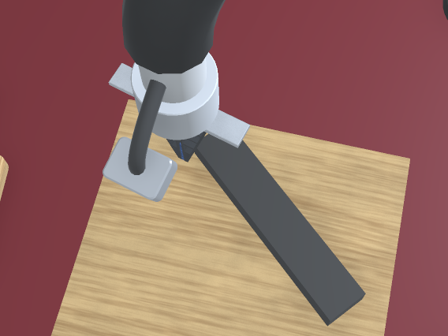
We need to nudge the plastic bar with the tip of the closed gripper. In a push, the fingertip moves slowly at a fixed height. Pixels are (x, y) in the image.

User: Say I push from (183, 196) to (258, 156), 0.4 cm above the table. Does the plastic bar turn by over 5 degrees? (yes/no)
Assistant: yes
